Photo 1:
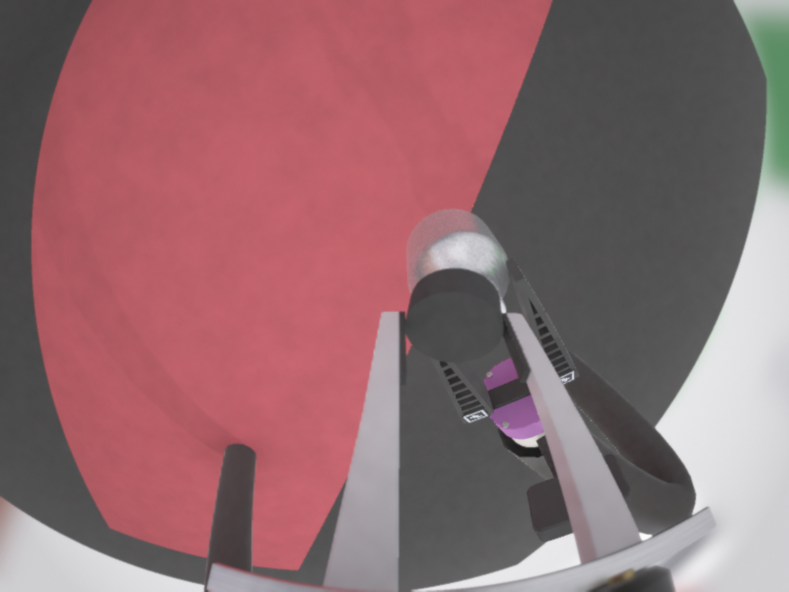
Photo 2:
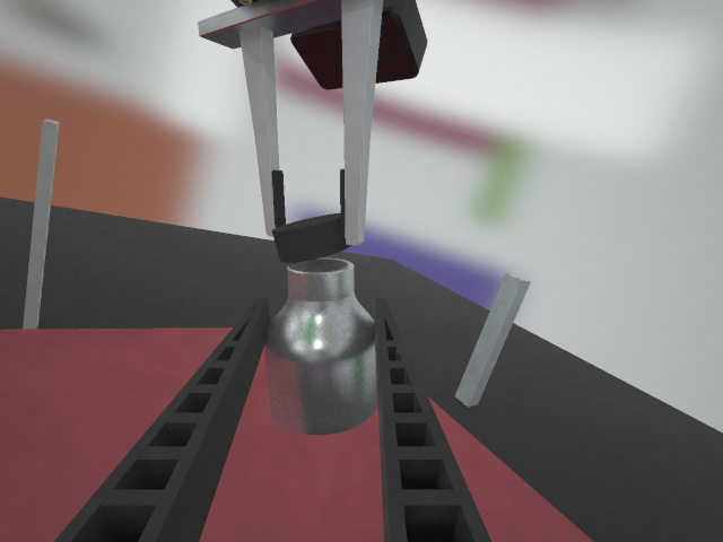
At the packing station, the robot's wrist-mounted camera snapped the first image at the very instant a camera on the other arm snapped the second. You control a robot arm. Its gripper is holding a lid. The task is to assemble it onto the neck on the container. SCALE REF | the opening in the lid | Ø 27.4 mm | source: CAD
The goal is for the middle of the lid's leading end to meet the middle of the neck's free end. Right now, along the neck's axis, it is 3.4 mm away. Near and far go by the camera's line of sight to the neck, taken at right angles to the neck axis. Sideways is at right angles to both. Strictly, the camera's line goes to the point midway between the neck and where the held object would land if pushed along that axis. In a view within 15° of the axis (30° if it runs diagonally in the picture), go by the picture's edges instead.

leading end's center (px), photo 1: (455, 305)
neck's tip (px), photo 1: (472, 318)
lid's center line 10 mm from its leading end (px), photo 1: (454, 324)
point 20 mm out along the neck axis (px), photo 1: (483, 354)
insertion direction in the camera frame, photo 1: [0.01, -0.54, 0.84]
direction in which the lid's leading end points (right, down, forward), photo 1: [0.18, -0.63, 0.76]
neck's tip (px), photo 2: (320, 264)
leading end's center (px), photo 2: (316, 251)
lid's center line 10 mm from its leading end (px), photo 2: (311, 228)
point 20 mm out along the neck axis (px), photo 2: (319, 214)
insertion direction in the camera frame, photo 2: [0.00, 0.97, 0.25]
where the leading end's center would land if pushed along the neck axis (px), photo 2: (317, 258)
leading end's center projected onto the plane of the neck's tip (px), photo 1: (453, 299)
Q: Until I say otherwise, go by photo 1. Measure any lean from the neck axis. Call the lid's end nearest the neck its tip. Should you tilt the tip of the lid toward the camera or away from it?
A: away
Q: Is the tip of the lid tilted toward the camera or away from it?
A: toward
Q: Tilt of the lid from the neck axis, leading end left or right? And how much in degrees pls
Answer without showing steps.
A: 11° right
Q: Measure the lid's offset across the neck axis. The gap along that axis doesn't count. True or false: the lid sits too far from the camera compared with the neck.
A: False
